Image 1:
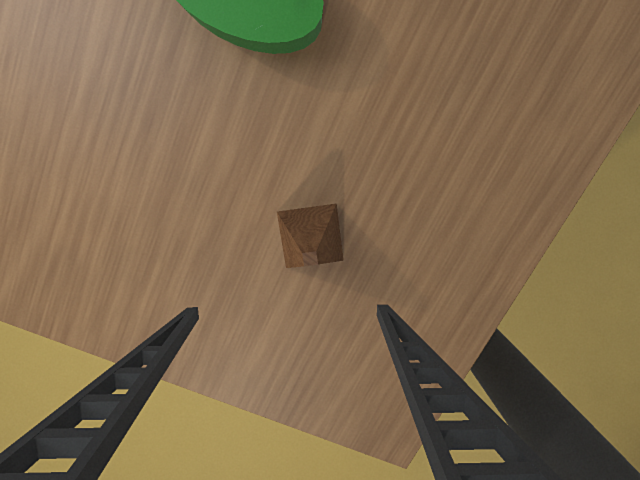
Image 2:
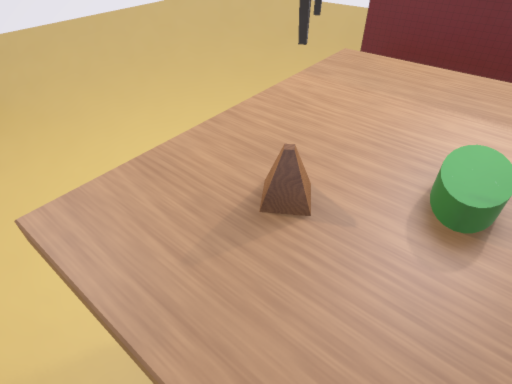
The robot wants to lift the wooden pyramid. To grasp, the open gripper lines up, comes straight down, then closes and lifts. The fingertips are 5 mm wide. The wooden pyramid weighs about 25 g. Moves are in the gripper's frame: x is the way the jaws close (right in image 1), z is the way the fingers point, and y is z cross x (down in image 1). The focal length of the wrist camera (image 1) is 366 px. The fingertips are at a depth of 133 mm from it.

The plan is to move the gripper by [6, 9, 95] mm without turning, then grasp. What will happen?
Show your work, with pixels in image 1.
Open fingertips: [256, 256] and [361, 255]
Their height above the table: 43 mm
Way in: clear.
The fingers overlap it by 10 mm from their tips.
Width at the pads: 15 mm
Once gripped, the pads press on it about 20° from head-on.
Weight: about 25 g
Center of mass: [310, 242], 1 mm horizontally from the middle of where it's gripped
The pads can hold that.
Answer: It's held firmly, and lifts cleanly.

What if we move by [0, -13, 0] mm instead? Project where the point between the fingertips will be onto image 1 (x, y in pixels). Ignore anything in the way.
[286, 277]

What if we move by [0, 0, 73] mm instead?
[296, 252]

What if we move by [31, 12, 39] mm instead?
[358, 296]

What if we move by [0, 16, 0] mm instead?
[289, 349]
